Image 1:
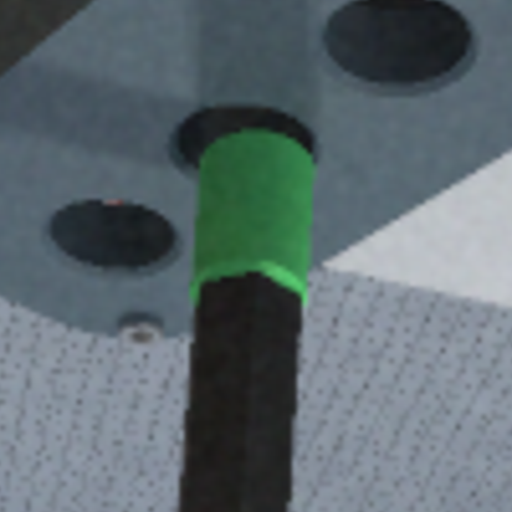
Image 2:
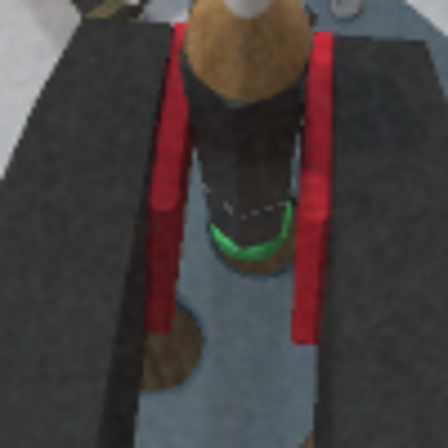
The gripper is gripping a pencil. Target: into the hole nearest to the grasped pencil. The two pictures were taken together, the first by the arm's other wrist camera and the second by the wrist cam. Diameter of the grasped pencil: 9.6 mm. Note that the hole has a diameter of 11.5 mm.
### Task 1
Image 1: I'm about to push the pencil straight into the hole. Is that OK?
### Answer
No. Tilt the pencil's back end 4 deg away from the camera, pivoting on its leading end. Move the pencil 1.2 mm left. Then push it straight in.
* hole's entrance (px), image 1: (243, 150)
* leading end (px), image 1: (257, 158)
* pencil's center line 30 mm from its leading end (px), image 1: (236, 467)
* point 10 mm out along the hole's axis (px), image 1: (236, 255)
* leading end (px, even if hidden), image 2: (249, 221)
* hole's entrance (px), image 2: (259, 226)
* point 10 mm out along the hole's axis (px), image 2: (259, 212)
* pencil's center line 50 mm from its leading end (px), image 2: (249, 174)
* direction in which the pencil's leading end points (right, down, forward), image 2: [0.01, 0.28, 0.96]
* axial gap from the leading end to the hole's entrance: 0.4 mm
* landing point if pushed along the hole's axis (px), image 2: (249, 222)
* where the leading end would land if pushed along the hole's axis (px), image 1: (258, 154)
